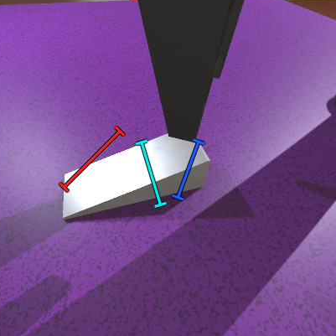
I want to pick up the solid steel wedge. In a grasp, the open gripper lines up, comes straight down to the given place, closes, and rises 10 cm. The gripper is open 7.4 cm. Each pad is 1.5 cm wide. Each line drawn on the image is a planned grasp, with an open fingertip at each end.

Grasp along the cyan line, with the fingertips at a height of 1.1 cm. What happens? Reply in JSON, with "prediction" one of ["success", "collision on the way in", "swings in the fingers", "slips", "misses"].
{"prediction": "success"}
